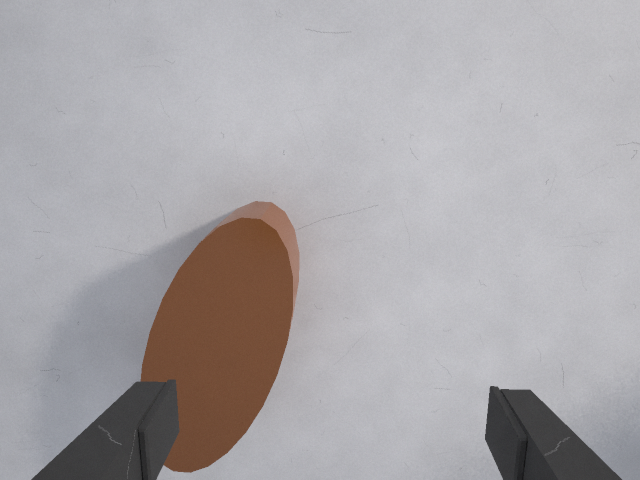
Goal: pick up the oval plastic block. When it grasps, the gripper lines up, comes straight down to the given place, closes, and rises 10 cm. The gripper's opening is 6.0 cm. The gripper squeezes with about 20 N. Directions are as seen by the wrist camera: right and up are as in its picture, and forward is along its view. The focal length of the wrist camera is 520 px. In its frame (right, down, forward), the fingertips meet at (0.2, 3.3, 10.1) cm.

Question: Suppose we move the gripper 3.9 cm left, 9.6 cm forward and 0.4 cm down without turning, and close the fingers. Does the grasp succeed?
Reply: Yes

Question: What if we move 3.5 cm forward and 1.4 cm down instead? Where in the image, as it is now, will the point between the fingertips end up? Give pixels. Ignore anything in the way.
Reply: (328, 419)

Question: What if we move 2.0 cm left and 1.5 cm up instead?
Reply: (228, 332)

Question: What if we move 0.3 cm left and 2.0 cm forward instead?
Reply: (317, 380)

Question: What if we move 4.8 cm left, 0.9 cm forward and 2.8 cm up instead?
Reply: (105, 261)

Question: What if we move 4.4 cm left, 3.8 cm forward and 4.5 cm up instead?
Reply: (164, 192)

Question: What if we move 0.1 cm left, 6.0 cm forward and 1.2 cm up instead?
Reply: (323, 308)

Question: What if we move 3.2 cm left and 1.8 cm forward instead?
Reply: (191, 383)
